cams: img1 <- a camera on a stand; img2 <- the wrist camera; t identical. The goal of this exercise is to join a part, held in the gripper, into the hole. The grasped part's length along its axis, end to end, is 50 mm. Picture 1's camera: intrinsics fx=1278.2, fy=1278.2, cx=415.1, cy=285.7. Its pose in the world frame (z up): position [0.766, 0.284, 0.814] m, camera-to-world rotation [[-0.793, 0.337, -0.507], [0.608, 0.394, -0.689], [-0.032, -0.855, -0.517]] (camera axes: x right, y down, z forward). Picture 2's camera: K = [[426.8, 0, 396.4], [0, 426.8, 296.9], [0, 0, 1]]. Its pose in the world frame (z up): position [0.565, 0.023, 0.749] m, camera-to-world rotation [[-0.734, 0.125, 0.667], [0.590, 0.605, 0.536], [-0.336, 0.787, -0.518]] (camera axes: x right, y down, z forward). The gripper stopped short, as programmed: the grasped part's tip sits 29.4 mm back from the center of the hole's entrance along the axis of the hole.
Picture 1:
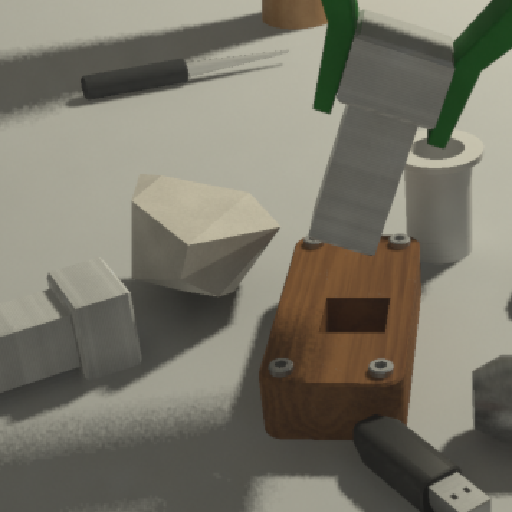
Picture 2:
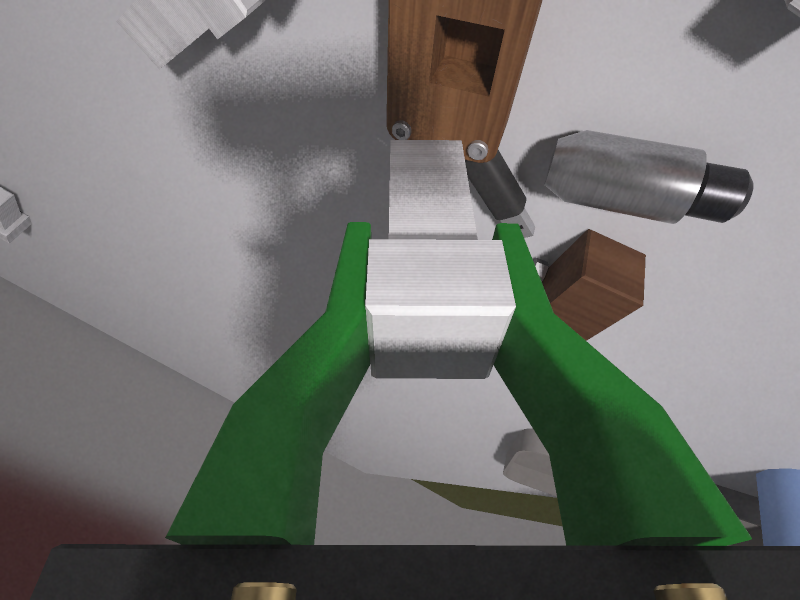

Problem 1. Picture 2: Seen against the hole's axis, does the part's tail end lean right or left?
Right
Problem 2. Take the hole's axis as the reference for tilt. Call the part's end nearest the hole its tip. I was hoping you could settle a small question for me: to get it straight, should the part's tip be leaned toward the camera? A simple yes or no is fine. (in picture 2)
Yes
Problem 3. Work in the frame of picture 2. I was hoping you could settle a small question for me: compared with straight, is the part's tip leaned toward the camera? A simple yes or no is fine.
No
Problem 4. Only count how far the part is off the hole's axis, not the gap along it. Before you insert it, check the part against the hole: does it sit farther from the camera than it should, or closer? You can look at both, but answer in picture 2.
Farther
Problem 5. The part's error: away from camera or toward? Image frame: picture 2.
Away from the camera.
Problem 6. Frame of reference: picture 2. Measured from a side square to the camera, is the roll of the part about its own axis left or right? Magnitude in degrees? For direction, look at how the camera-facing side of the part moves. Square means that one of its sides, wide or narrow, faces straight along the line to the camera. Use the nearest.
Right, 6.3°
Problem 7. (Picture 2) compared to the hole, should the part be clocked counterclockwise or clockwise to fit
clockwise
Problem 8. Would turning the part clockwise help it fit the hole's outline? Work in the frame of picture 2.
Yes.
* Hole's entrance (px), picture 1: (355, 314)
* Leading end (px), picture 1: (342, 234)
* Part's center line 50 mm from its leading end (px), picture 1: (406, 35)
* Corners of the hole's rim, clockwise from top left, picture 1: (326, 297), (390, 297), (385, 333), (318, 332)
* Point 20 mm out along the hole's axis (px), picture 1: (350, 246)
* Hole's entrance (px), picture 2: (464, 58)
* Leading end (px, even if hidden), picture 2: (423, 167)
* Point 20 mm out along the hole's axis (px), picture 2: (441, 101)
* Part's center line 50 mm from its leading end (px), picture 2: (435, 350)
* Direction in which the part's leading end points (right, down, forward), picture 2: [0.00, -0.79, 0.61]
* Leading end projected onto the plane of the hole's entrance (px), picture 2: (456, 100)
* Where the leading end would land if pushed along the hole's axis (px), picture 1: (349, 339)
